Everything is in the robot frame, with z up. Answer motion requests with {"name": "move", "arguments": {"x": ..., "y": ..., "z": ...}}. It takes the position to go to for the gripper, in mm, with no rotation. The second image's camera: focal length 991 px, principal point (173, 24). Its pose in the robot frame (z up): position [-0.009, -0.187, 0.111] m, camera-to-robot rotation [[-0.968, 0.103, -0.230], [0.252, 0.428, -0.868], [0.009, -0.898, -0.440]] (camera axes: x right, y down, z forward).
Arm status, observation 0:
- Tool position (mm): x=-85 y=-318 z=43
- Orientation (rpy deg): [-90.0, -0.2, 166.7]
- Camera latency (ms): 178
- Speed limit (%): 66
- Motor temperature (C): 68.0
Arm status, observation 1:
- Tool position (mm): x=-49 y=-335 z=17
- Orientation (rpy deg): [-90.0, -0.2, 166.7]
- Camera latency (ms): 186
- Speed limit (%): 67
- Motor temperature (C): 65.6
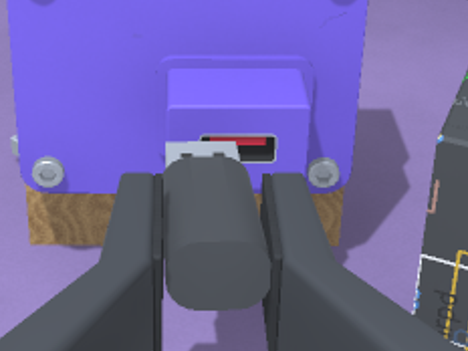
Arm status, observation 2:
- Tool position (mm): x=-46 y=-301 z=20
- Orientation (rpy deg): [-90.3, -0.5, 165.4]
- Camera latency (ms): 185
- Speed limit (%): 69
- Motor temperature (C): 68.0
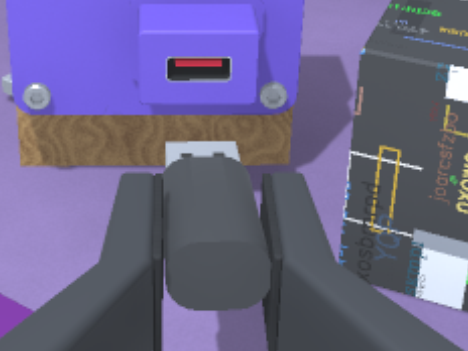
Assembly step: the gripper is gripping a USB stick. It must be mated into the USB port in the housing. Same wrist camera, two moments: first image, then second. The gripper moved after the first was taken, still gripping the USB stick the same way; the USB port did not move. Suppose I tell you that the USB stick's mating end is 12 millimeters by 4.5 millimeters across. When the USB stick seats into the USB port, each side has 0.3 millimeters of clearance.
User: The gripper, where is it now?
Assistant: x=-46 y=-301 z=20

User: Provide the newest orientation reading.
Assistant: [-90.3, -0.5, 165.4]
